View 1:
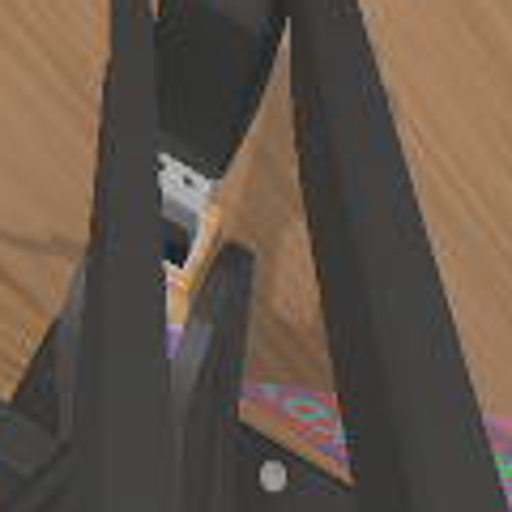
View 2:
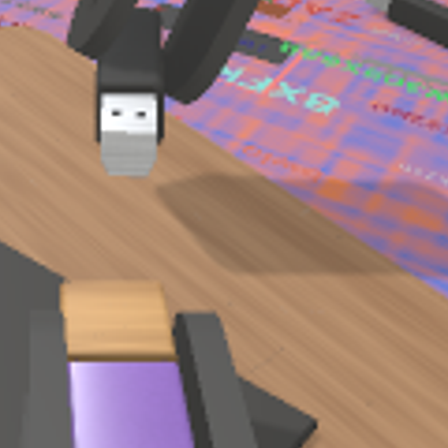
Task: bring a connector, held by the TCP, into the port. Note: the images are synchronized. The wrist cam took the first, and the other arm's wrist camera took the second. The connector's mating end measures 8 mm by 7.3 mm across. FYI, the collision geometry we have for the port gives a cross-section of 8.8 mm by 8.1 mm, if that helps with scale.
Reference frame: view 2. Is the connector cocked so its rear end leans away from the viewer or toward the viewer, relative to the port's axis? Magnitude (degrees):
Away, 1 degree
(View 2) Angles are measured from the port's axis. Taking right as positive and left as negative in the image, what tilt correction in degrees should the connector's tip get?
6°
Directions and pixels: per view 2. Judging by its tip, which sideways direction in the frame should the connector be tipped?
Right
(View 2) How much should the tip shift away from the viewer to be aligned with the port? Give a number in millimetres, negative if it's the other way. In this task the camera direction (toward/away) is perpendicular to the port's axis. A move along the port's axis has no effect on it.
+5.1
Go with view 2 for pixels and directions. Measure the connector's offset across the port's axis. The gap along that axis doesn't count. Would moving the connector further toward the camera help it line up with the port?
No
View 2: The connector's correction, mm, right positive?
-5.4 mm
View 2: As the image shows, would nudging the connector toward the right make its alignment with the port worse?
Yes
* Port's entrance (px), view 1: (165, 224)
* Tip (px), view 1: (183, 168)
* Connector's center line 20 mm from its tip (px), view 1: (206, 80)
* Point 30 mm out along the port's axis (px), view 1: (170, 103)
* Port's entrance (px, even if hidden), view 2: (110, 319)
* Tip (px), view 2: (127, 155)
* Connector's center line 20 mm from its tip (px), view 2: (129, 93)
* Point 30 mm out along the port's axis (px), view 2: (95, 188)
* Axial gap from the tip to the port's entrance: 29.4 mm
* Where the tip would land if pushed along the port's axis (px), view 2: (149, 279)
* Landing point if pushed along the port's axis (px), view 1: (177, 283)
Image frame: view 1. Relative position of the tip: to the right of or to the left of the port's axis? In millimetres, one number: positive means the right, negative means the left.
+1.9
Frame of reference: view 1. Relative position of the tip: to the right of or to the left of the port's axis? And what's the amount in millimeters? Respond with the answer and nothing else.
Right, 1.9 mm
